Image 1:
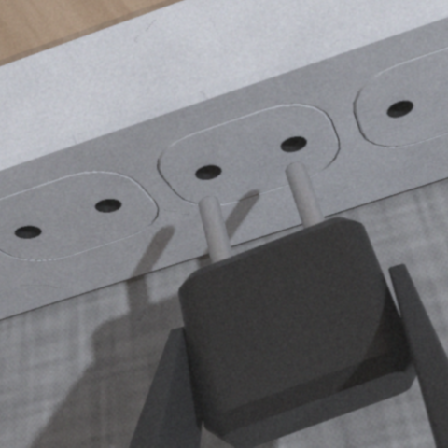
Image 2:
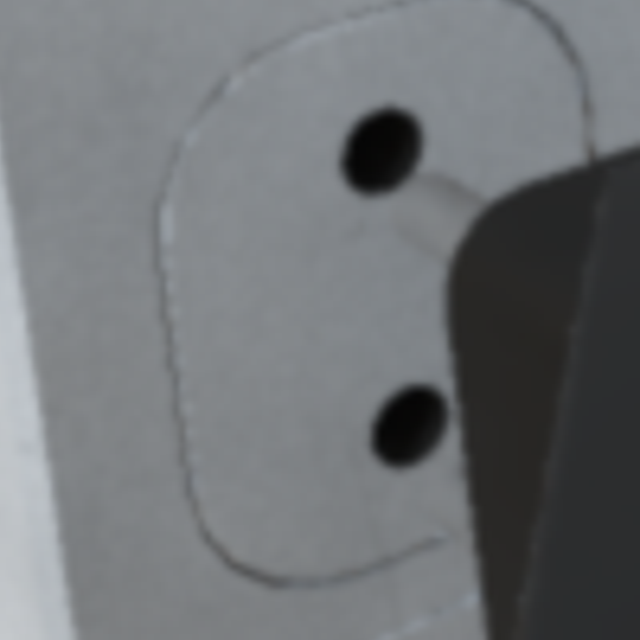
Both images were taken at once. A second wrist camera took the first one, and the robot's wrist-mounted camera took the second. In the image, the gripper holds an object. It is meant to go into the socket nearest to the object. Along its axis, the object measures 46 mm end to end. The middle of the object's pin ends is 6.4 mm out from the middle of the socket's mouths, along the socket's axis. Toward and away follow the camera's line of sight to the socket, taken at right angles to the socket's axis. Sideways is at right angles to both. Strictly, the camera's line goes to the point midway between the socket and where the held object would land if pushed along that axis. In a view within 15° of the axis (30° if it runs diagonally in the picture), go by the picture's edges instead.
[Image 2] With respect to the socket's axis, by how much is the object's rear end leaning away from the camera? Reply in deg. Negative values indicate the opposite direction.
-4
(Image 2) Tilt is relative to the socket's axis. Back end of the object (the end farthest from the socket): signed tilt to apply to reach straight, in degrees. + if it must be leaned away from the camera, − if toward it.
4°
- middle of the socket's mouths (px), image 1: (250, 158)
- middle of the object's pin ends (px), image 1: (251, 183)
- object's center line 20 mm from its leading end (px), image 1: (276, 270)
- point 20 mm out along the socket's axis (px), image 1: (269, 243)
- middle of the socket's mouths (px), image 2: (396, 291)
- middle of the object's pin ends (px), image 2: (438, 351)
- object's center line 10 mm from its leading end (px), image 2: (523, 413)
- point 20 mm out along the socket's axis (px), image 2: (573, 429)
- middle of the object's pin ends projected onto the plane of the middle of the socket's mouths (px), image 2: (386, 309)
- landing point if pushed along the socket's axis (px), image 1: (245, 158)
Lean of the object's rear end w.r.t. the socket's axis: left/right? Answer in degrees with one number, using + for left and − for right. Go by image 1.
-4
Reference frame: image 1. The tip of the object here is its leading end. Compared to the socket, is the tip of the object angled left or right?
Left.
